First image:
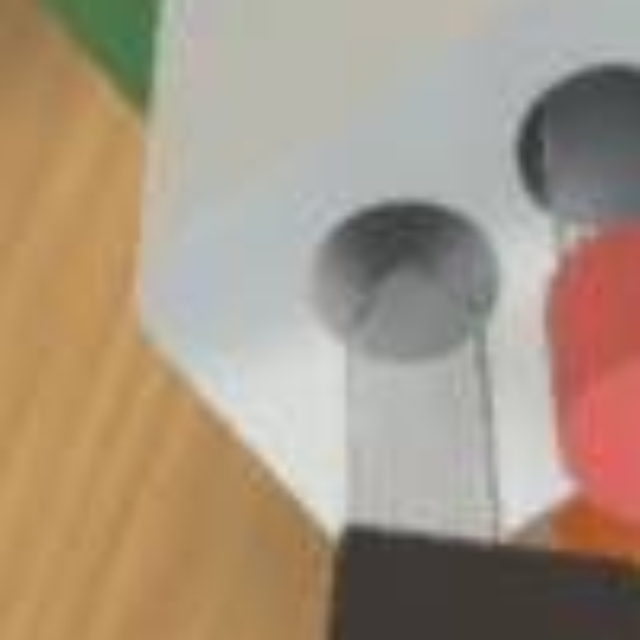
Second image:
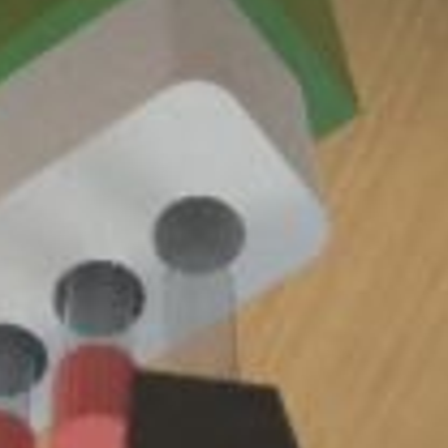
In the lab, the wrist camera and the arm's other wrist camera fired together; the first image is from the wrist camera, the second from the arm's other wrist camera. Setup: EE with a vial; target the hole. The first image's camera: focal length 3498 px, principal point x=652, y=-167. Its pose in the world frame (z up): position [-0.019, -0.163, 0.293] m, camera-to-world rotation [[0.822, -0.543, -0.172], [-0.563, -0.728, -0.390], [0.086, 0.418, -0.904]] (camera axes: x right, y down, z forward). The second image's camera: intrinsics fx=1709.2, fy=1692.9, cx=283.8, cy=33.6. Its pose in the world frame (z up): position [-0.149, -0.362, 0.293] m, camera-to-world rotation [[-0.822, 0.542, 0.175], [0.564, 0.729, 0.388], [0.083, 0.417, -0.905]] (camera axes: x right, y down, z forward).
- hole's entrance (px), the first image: x=405, y=282
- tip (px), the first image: x=411, y=276
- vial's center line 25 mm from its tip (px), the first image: x=424, y=511
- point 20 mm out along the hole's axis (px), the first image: x=413, y=464
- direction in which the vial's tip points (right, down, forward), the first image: [-0.09, -0.42, 0.90]
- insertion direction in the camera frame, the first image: [-0.09, -0.42, 0.90]
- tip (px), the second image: x=196, y=252
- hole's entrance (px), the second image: x=198, y=235
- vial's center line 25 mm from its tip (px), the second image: x=202, y=365
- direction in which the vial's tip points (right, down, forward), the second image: [-0.08, -0.42, 0.91]
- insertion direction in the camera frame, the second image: [-0.08, -0.42, 0.91]
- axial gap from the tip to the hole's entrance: 1.8 mm
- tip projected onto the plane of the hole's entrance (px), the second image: x=195, y=245
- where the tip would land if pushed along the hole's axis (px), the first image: x=411, y=262
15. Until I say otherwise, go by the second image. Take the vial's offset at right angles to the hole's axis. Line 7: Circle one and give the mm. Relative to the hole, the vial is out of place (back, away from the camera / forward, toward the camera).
Back, away from the camera, 1.5 mm
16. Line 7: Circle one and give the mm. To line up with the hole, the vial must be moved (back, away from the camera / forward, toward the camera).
Forward, toward the camera, 1.5 mm
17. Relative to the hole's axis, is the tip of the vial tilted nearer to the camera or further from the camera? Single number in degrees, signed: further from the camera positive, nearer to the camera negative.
0
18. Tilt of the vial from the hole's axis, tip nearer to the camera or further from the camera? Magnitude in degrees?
0°
